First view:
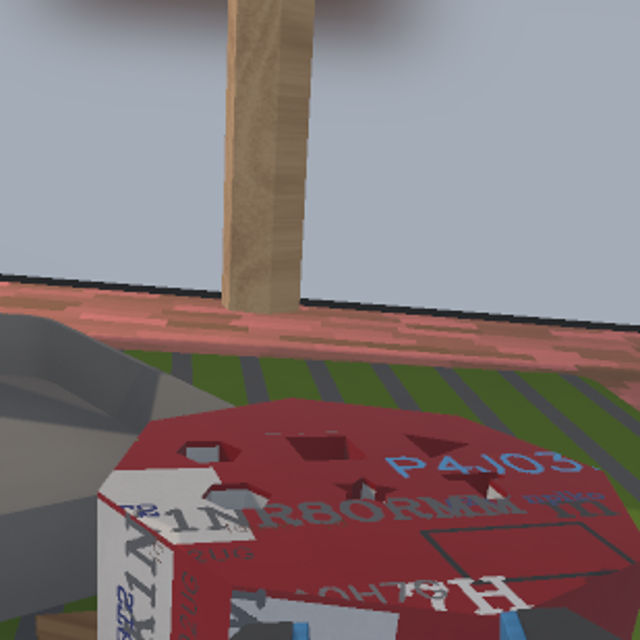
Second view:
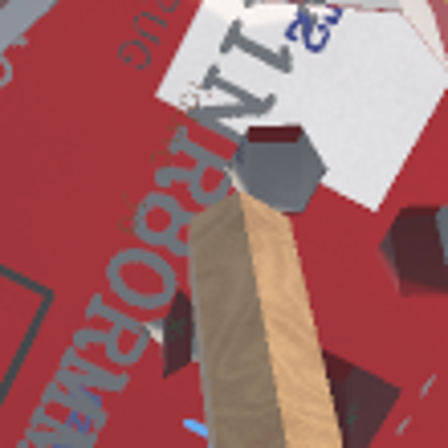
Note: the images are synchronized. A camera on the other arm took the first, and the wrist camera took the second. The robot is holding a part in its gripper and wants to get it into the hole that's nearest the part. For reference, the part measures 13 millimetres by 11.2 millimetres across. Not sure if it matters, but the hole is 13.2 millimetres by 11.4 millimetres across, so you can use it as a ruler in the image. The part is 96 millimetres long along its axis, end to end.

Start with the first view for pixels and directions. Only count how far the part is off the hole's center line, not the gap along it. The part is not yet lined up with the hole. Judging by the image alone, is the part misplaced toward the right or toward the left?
Toward the right
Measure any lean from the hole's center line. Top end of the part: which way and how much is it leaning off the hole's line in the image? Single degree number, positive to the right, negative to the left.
-2.0°
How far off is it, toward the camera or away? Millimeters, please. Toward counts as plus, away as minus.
+4.8 mm
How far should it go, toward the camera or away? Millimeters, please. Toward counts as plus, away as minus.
-4.8 mm
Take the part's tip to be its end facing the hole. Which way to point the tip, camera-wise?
Away from the camera.
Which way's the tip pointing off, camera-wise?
Toward the camera.
